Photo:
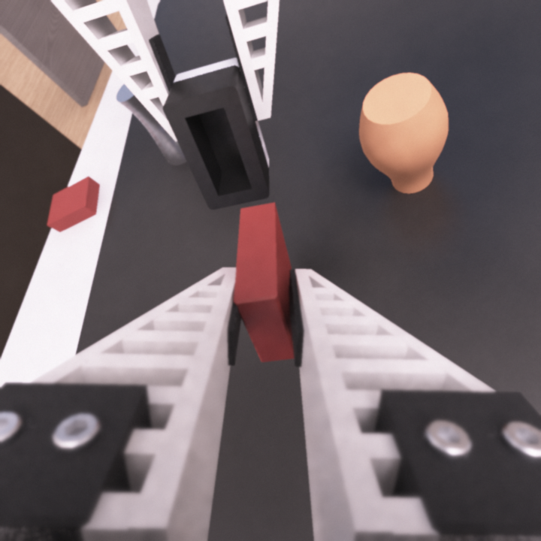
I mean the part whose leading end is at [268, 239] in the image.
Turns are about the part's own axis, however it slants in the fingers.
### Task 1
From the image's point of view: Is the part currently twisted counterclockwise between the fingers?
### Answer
Yes

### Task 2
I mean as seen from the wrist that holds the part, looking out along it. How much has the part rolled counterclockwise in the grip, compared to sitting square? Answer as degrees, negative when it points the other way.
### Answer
13

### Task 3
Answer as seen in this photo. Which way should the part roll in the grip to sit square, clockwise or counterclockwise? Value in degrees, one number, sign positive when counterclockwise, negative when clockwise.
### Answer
-13
